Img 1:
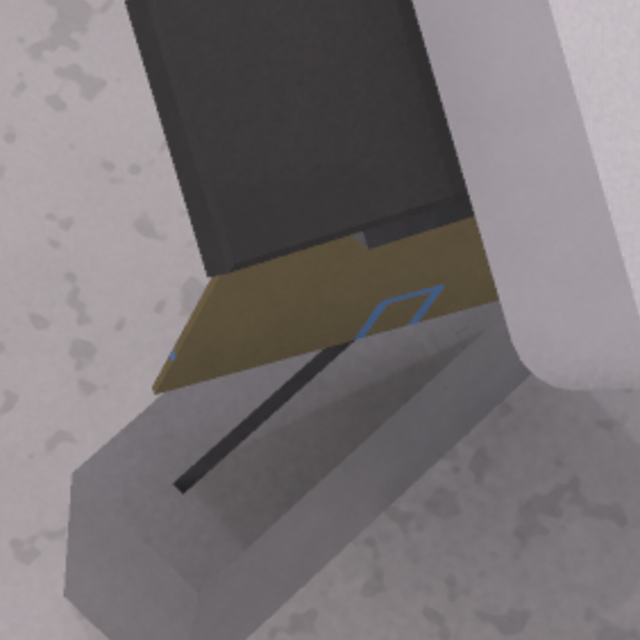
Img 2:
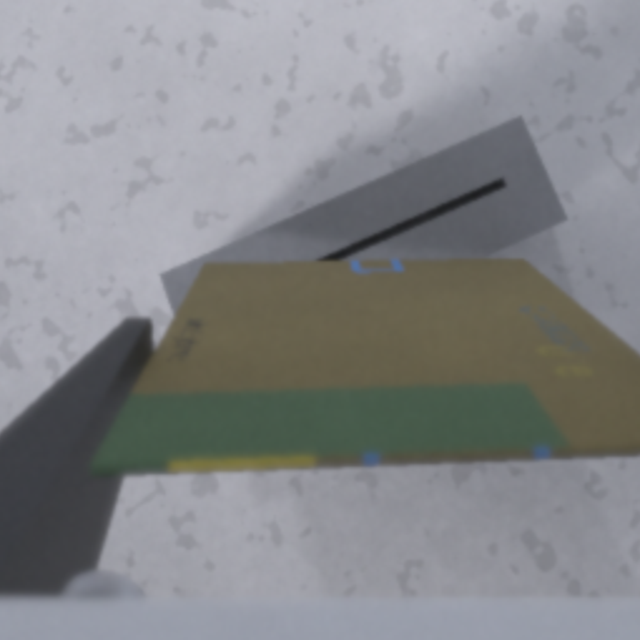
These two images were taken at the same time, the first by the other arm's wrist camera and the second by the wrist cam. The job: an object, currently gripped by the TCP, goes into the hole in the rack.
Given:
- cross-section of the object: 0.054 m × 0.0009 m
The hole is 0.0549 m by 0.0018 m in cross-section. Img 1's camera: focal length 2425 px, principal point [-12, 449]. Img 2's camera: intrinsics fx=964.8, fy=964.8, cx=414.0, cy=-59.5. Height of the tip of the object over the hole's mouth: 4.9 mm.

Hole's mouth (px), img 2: [361, 245]
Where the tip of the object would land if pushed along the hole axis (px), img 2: [368, 260]
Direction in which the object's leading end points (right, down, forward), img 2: [-0.11, 0.14, 0.98]

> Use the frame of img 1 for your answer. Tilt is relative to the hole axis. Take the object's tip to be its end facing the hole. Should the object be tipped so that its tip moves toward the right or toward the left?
Its tip should move toward the right.

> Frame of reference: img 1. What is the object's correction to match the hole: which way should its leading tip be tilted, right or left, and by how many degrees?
Right, 10 degrees
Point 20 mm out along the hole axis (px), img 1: [372, 248]
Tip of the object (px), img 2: [366, 262]
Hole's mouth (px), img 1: [347, 337]
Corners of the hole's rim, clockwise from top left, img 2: [217, 303], [499, 178], [504, 187], [220, 313]
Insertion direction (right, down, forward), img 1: [0.00, 0.43, 0.90]
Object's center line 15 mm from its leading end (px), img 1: [416, 270]
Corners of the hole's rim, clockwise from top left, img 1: [175, 480], [499, 191], [510, 201], [187, 491]
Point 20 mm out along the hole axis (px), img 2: [350, 254]
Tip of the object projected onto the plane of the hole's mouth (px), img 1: [366, 352]
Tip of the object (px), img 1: [373, 331]

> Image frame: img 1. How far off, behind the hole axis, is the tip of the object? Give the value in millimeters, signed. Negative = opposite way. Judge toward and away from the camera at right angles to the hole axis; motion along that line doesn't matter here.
-1.2
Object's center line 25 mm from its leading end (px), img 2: [377, 295]

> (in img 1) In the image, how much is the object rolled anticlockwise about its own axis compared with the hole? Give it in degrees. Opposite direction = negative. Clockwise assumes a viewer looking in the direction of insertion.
-23
